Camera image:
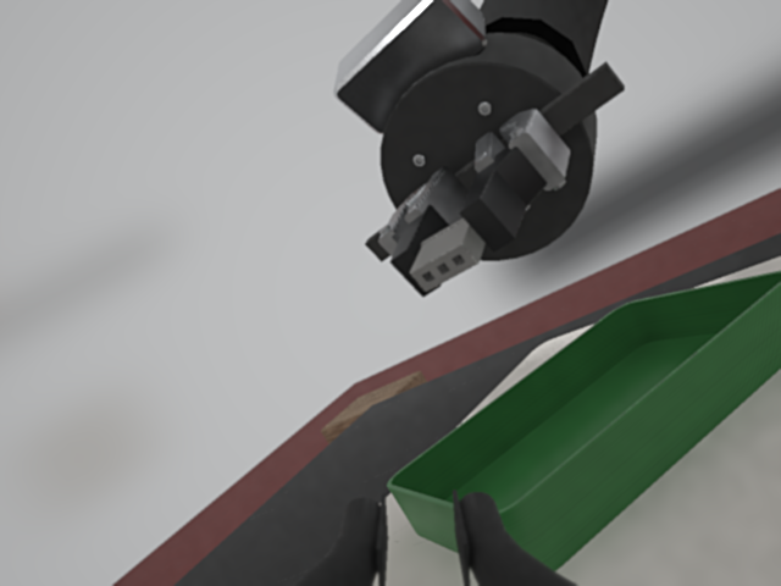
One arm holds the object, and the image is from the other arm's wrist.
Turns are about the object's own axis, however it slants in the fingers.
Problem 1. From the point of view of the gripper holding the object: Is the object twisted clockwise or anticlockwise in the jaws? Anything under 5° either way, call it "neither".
neither
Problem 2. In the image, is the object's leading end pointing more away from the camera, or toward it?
toward
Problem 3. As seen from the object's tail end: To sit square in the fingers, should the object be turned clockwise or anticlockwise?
clockwise
